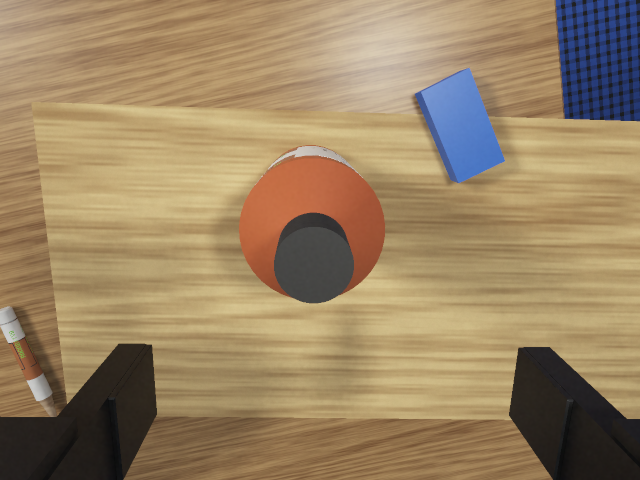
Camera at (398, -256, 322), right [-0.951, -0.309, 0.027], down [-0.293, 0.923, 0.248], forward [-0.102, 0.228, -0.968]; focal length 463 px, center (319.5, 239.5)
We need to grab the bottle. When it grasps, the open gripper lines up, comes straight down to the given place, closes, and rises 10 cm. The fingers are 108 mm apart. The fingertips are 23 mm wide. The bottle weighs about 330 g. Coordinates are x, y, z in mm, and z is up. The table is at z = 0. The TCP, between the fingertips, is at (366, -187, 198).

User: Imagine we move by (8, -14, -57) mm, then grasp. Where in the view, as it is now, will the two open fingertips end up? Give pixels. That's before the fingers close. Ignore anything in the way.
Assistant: (188, 270) and (451, 273)

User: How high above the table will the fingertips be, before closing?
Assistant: 141 mm

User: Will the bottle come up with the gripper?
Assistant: Yes

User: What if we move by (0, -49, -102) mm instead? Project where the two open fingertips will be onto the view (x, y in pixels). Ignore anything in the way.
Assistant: (244, 179) and (464, 184)

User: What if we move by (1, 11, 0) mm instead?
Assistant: (142, 410) and (494, 411)

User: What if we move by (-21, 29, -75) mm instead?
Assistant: (234, 358) and (460, 360)

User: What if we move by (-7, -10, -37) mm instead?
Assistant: (213, 307) and (499, 310)

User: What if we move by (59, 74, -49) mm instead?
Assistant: (14, 429) and (269, 429)
